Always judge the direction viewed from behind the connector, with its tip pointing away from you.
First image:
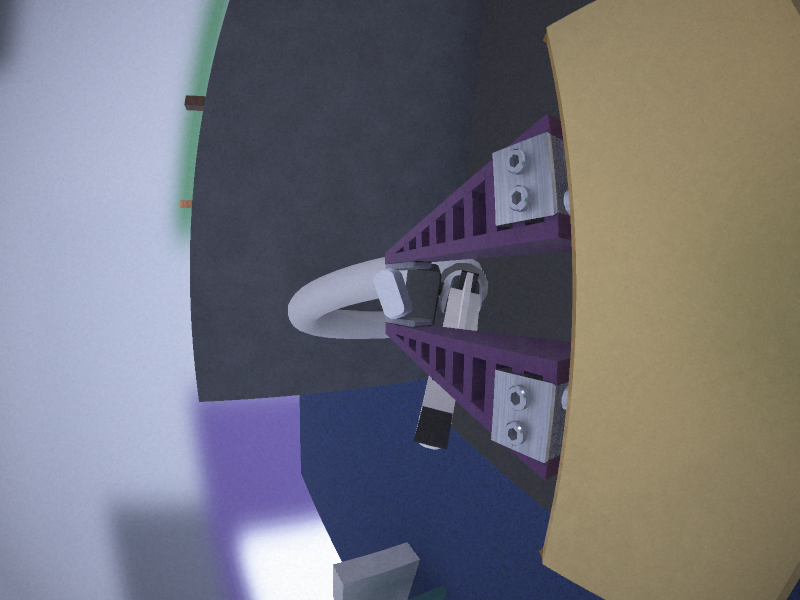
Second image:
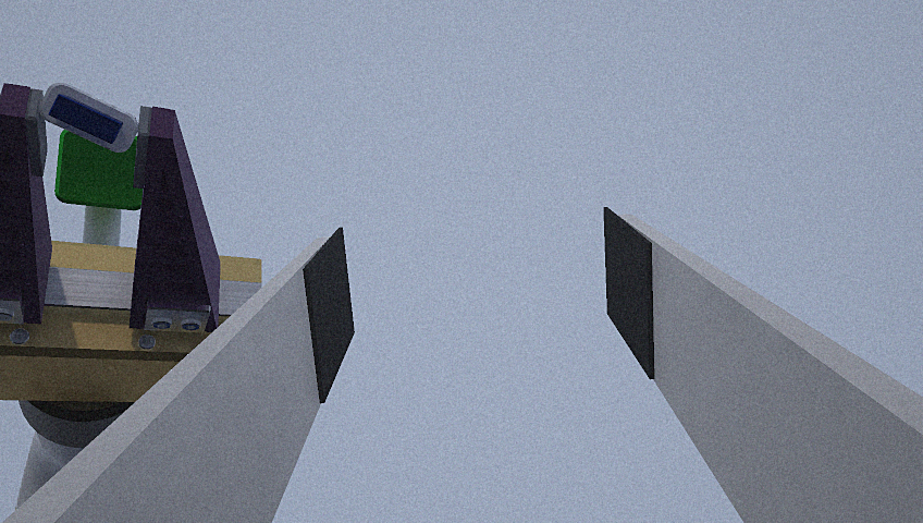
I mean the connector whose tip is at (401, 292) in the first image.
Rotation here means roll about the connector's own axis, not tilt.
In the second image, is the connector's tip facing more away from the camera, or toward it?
Toward
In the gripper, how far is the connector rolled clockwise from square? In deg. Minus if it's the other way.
-19
